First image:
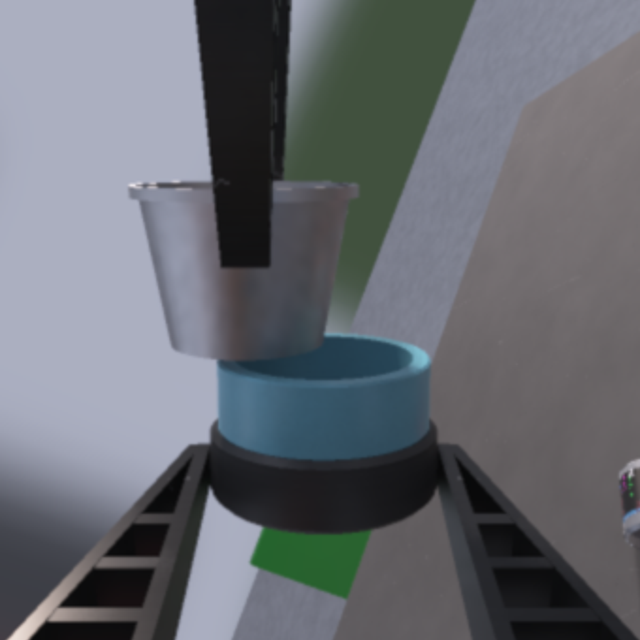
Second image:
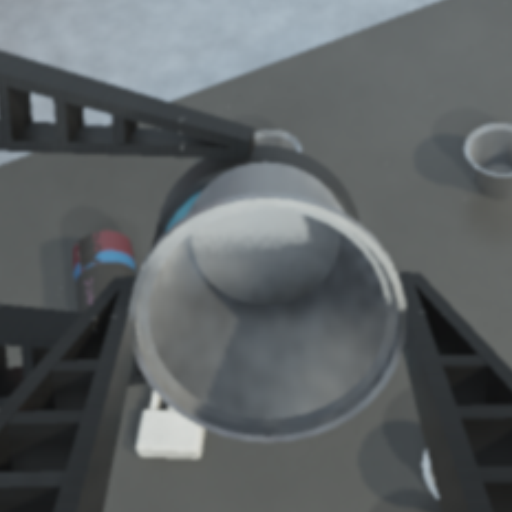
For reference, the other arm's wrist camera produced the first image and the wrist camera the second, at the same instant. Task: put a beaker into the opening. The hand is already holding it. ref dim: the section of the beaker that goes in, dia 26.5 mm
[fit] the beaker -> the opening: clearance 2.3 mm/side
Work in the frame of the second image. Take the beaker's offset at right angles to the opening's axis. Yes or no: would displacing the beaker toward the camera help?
No

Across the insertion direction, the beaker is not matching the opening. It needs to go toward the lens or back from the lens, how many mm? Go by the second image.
Back from the lens, 13 mm.

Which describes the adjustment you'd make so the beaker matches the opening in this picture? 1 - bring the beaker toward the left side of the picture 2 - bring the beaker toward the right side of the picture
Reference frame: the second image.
1
